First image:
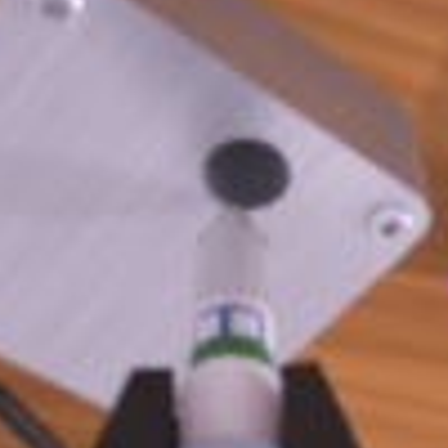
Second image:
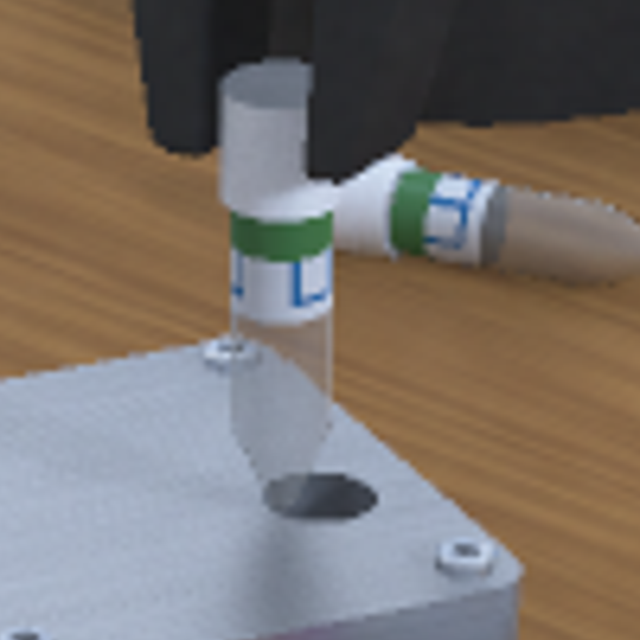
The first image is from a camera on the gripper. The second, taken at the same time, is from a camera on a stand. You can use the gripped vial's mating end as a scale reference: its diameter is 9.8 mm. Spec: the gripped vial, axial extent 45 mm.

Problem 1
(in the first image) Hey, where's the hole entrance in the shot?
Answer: (246, 174)
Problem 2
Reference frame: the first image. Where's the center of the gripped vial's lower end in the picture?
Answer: (232, 209)
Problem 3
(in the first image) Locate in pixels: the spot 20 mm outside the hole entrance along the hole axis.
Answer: (248, 272)
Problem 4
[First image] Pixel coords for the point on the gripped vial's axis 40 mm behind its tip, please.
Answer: (230, 435)
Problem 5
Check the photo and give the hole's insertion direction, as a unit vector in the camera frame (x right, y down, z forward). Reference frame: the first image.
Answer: [-0.11, -0.68, 0.72]
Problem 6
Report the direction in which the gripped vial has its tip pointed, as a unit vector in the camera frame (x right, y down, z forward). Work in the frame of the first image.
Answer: [-0.10, -0.71, 0.70]
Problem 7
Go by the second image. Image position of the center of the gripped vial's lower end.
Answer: (281, 502)
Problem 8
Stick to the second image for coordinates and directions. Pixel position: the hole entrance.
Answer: (319, 497)
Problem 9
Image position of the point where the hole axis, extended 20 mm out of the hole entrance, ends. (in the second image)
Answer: (324, 313)
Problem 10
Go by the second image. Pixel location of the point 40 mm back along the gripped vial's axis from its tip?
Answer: (281, 132)
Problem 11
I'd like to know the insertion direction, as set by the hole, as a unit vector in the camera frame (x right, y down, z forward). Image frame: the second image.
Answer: [-0.02, 0.91, 0.41]
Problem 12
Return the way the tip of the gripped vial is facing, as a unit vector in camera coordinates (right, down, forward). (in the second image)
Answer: [0.00, 0.90, 0.43]
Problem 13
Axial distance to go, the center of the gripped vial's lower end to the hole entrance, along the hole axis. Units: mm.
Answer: 1 mm
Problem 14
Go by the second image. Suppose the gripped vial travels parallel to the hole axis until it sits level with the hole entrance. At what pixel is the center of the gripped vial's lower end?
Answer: (281, 512)
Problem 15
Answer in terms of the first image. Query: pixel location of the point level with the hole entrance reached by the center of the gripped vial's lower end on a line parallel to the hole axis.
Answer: (232, 205)
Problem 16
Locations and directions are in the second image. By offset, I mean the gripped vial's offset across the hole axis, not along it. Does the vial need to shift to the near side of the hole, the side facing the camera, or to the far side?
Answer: far
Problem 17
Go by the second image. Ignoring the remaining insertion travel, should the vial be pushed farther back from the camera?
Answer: Yes.
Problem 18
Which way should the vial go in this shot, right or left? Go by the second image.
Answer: It should go right.
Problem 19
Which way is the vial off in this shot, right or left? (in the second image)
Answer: It's off to the left.
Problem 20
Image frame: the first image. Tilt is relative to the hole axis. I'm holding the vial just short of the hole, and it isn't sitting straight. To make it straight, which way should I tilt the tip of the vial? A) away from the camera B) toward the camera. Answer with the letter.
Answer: A
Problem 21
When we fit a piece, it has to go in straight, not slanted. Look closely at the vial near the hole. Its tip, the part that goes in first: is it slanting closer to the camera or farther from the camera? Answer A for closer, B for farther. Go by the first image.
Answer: A
